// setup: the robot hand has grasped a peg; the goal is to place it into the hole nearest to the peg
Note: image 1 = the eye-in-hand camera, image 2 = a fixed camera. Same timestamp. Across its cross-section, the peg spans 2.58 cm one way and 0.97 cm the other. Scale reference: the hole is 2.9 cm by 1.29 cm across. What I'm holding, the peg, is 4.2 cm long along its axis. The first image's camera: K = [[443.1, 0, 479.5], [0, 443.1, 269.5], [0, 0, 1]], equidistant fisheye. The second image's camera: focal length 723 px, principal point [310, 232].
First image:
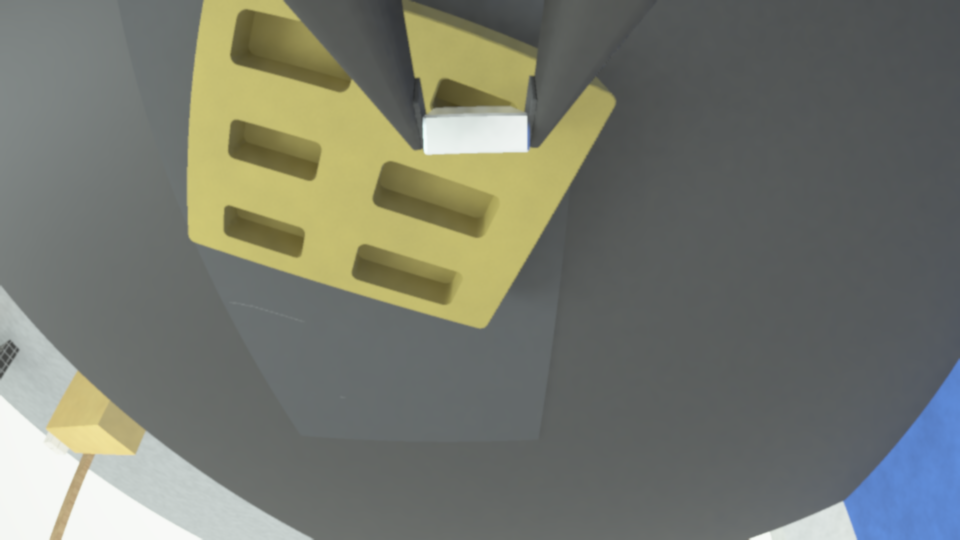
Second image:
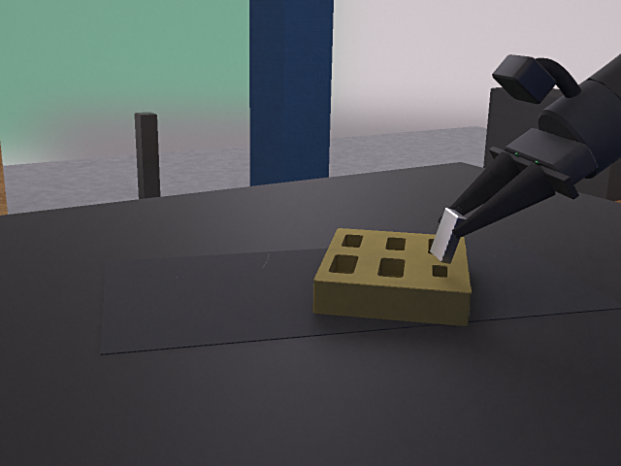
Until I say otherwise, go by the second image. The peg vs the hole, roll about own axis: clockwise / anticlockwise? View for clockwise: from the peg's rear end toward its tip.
Anticlockwise

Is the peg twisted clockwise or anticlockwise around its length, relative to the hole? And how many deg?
23 degrees anticlockwise

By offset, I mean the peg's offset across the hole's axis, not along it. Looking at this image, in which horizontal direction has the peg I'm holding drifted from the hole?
To the left.

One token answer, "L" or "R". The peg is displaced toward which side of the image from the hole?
L

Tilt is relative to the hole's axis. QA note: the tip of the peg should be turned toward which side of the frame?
Right

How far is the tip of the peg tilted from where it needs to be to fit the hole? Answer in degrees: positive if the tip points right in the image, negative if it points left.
-15°

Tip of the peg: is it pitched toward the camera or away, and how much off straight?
Toward, 5°

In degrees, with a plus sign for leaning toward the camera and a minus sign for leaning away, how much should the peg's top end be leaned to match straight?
+5°
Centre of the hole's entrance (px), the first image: [474, 107]
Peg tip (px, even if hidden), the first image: [473, 121]
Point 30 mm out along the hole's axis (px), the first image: [474, 138]
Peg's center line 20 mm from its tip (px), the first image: [474, 126]
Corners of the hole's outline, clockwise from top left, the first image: [442, 77], [519, 106], [504, 136], [430, 109]
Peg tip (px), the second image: [439, 258]
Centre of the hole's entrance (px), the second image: [440, 271]
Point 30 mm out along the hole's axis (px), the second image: [442, 238]
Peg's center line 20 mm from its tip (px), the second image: [447, 236]
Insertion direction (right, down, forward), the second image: [-0.02, 0.96, 0.29]
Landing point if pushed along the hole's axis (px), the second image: [438, 270]
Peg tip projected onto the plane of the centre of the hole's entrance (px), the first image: [473, 110]

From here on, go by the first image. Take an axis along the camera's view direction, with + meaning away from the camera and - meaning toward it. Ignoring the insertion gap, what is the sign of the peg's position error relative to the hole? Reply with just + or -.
+

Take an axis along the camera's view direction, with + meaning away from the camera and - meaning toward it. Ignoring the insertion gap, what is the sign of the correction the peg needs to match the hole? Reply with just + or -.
-
